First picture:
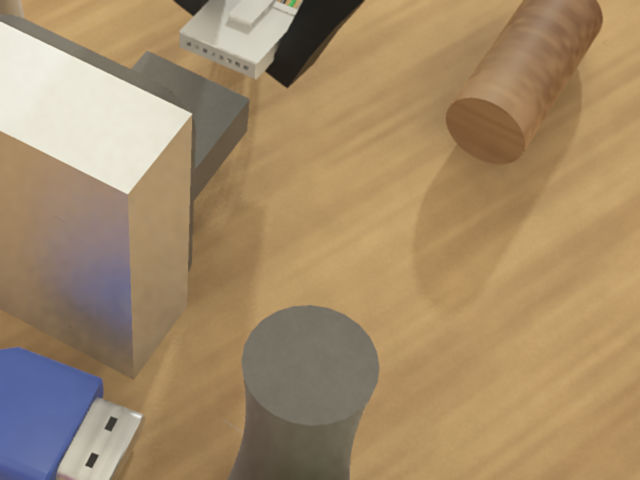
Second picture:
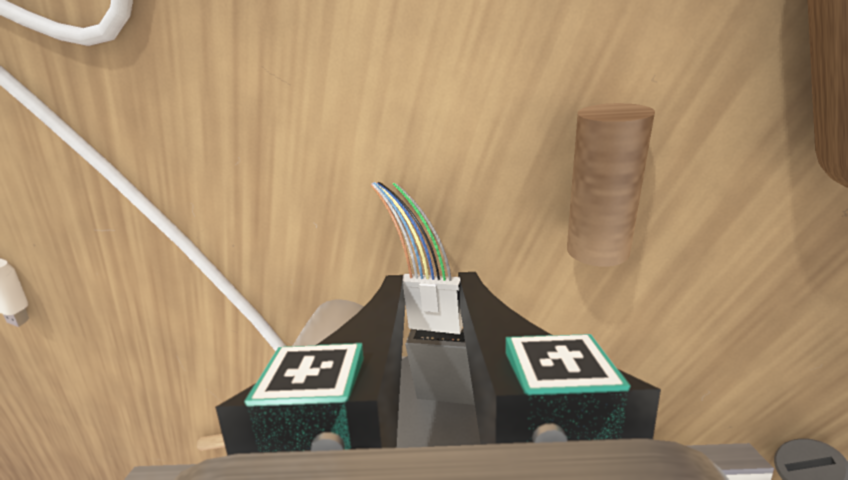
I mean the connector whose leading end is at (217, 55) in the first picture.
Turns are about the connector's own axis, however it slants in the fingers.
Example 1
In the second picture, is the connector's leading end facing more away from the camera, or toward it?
away

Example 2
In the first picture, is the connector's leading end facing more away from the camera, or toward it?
toward

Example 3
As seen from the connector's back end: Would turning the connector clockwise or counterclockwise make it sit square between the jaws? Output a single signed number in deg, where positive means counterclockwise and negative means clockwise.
+17.5
